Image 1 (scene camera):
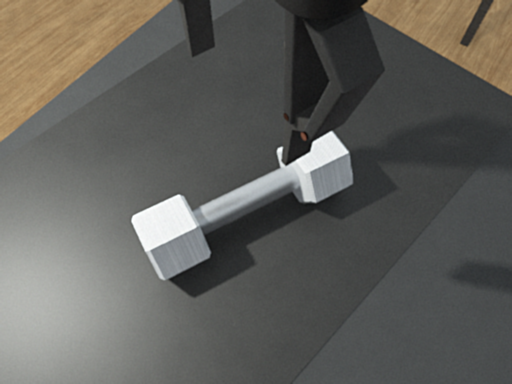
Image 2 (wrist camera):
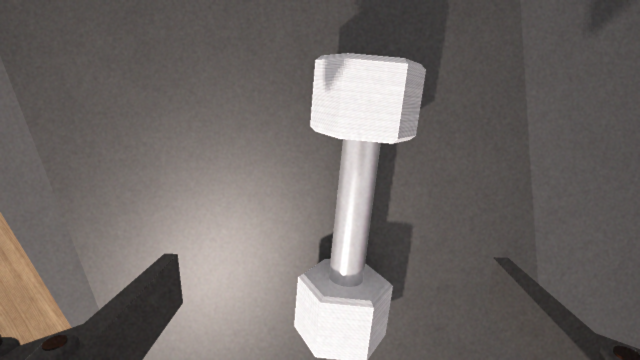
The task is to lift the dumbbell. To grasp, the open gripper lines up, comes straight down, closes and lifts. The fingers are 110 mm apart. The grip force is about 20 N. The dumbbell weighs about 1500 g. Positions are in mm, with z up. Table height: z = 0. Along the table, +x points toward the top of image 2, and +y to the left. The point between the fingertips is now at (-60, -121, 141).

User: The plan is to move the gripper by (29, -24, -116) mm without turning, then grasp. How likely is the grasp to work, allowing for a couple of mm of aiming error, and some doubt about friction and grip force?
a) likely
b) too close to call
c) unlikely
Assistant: b
